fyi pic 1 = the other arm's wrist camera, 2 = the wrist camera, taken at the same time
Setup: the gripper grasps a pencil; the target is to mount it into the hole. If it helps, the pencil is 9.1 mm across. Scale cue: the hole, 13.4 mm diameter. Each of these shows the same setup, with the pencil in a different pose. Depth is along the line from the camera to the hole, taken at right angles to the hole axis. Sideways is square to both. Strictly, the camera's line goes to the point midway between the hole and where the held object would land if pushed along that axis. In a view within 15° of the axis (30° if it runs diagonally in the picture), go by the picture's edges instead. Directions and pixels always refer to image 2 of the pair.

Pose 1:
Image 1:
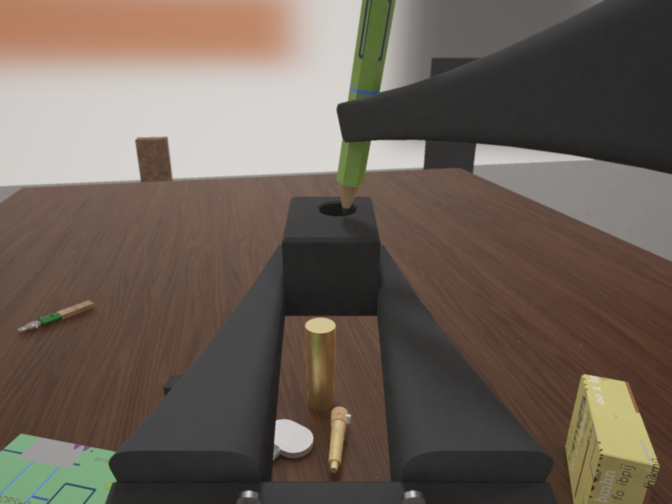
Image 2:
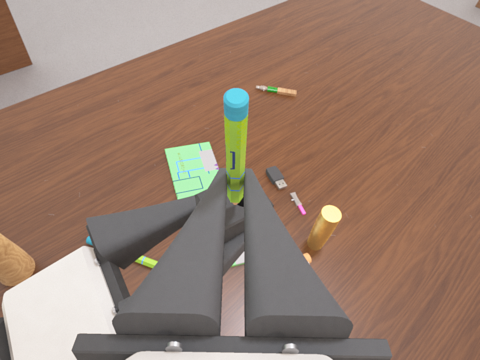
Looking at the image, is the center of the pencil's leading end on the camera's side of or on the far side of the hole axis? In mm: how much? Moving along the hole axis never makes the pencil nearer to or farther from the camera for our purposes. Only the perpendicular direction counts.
Camera's side, 6 mm
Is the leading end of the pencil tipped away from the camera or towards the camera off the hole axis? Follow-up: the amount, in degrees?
Away, 9 degrees
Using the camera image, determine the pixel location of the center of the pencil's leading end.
[235, 204]
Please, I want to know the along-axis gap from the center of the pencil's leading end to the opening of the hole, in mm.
1 mm

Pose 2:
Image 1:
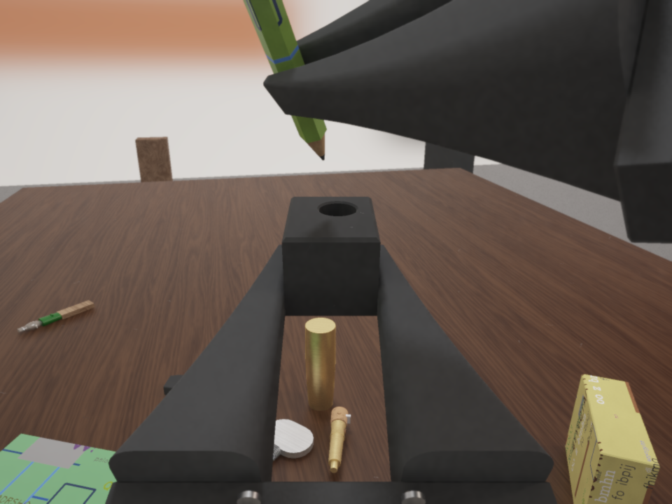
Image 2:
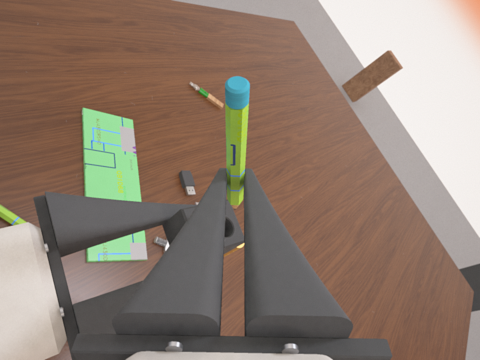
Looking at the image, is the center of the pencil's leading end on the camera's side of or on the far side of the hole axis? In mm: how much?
Camera's side, 1 mm
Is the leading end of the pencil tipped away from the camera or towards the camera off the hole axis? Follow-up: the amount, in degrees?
Away, 25 degrees
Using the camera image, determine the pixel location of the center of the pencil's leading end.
[234, 209]
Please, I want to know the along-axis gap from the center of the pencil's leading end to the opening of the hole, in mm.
19 mm

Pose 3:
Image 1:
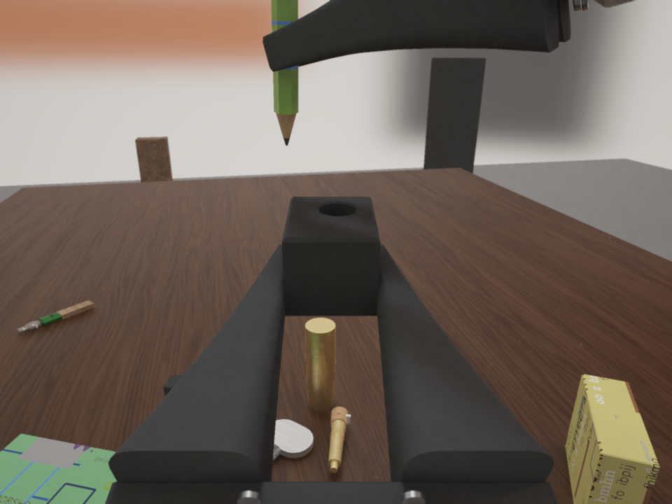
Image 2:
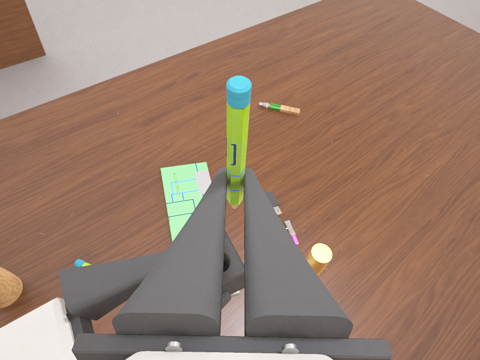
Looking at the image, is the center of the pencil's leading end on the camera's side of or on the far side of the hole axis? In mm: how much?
Far side, 26 mm
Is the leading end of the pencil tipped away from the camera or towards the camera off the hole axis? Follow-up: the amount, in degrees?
Away, 2 degrees
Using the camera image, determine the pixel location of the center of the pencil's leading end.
[234, 209]
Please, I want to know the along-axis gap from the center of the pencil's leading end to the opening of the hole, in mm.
18 mm

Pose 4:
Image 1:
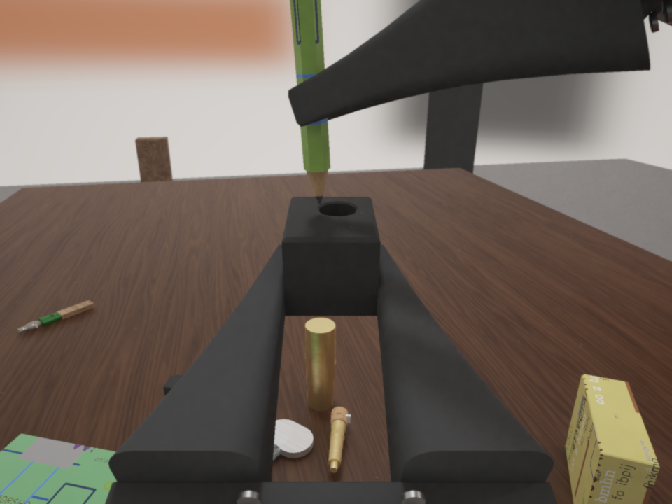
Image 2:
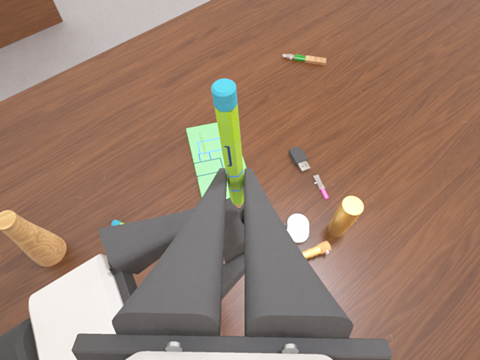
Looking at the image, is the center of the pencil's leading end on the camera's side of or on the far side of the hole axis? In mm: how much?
Far side, 4 mm
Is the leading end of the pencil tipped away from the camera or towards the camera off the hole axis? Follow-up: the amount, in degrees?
Towards, 4 degrees
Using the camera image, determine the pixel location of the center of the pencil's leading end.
[239, 208]
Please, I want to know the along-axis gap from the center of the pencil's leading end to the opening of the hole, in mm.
4 mm

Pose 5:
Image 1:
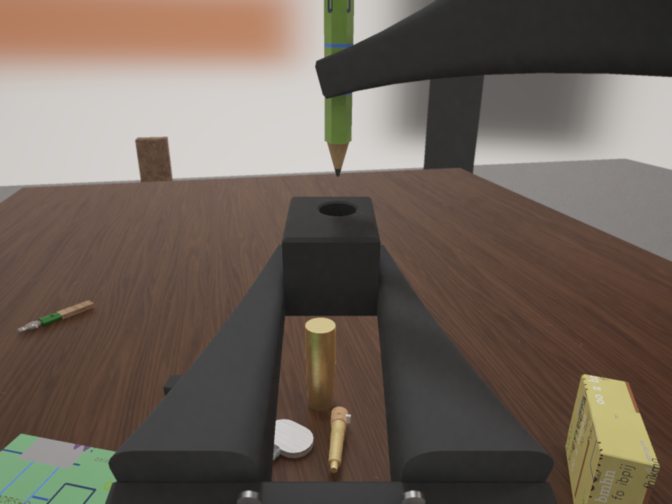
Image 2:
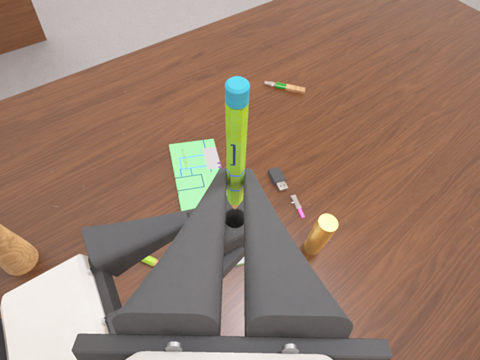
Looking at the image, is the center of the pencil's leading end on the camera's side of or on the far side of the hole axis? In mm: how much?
0 mm
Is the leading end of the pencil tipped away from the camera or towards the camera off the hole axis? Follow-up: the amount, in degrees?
0 degrees
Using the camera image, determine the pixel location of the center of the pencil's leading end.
[234, 209]
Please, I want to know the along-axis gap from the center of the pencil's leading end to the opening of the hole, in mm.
12 mm

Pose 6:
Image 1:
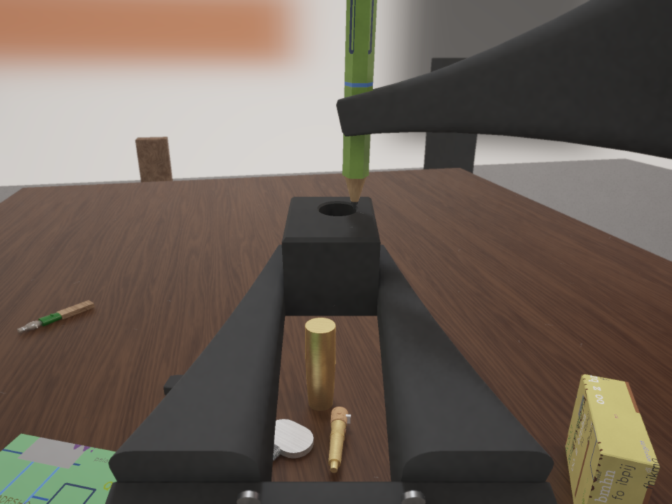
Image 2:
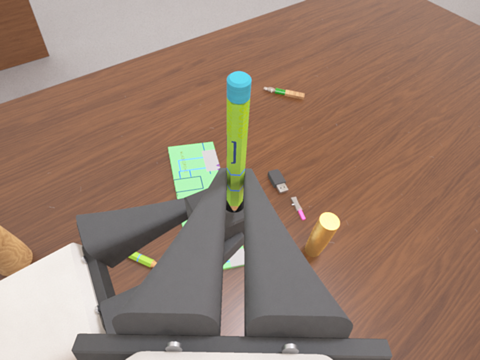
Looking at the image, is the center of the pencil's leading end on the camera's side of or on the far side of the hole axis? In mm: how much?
Camera's side, 6 mm
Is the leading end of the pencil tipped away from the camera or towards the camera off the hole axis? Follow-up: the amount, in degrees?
0 degrees
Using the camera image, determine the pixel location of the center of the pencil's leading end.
[234, 211]
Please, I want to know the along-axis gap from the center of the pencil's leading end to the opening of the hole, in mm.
1 mm
